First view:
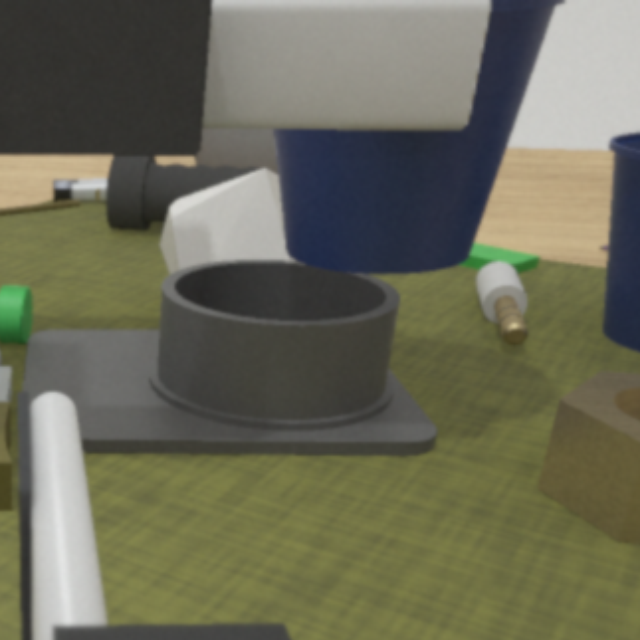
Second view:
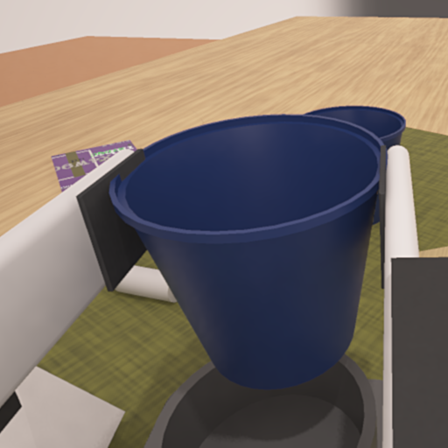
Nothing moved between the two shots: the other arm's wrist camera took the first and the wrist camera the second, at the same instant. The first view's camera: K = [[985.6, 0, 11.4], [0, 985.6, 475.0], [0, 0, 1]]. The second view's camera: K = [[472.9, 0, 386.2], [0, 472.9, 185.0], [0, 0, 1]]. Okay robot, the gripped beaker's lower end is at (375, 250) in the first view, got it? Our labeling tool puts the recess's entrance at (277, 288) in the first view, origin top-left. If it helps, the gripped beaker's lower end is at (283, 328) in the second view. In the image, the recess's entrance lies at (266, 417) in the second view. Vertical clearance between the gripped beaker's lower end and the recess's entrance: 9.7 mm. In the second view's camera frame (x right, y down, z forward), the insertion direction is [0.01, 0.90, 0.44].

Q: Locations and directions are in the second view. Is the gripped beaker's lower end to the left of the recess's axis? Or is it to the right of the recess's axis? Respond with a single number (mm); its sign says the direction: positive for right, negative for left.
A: 8.1

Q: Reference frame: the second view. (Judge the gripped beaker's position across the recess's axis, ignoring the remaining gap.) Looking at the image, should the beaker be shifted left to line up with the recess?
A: Yes

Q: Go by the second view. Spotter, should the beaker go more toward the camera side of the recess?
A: Yes

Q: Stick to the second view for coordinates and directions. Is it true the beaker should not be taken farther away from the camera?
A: Yes

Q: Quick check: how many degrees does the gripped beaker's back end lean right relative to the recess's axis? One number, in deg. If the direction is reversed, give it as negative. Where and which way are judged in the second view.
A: -1

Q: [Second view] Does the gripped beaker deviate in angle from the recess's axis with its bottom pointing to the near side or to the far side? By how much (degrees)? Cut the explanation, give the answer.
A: 2° to the far side

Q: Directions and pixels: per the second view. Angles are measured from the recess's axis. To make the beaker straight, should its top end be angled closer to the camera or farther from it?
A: It should be angled farther from the camera.
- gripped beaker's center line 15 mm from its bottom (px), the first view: (382, 186)
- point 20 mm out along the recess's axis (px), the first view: (287, 205)
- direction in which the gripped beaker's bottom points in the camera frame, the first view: [0.06, 0.89, 0.45]
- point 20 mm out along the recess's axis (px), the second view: (256, 360)
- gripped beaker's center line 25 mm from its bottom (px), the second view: (272, 259)
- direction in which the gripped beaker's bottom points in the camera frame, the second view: [0.01, 0.88, 0.48]
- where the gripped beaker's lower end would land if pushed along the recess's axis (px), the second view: (287, 353)
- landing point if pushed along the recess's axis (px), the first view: (369, 290)

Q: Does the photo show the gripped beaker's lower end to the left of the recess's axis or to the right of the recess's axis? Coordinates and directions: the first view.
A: right
